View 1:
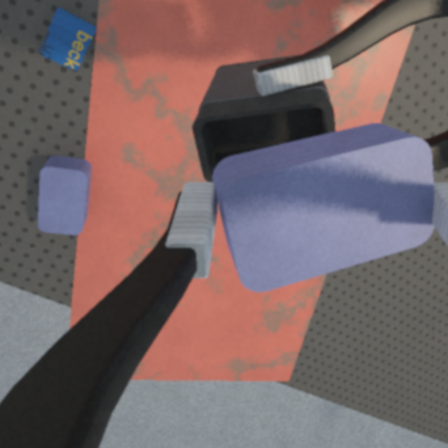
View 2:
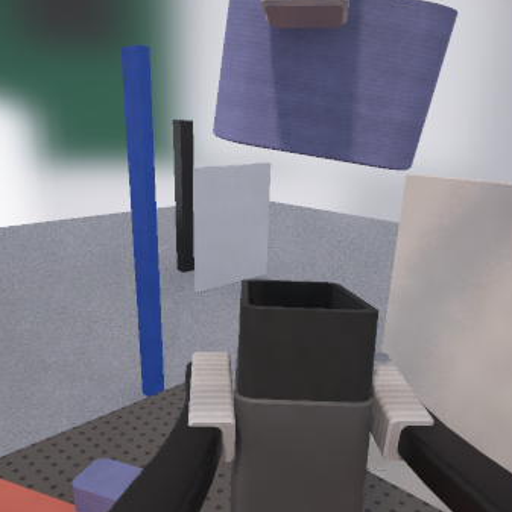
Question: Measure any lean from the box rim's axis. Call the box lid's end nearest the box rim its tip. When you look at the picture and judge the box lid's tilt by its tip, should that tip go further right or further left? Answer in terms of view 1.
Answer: The tip should go further right.

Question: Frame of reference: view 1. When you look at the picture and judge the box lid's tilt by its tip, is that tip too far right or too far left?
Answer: The tip is too far left.

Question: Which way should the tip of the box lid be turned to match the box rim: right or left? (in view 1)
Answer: Right

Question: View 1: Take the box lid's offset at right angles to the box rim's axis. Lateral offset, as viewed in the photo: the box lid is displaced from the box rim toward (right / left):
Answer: Right

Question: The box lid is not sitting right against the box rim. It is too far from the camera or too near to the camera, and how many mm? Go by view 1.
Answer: Too far from the camera, by 2 mm.

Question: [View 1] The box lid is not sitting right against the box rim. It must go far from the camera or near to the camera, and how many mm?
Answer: Near to the camera, by 2 mm.

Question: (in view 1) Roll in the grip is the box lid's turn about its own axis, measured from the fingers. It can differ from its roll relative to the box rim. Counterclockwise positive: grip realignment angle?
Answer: -11°

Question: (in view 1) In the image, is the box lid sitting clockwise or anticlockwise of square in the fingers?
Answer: anticlockwise

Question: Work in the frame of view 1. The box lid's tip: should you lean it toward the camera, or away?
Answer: toward
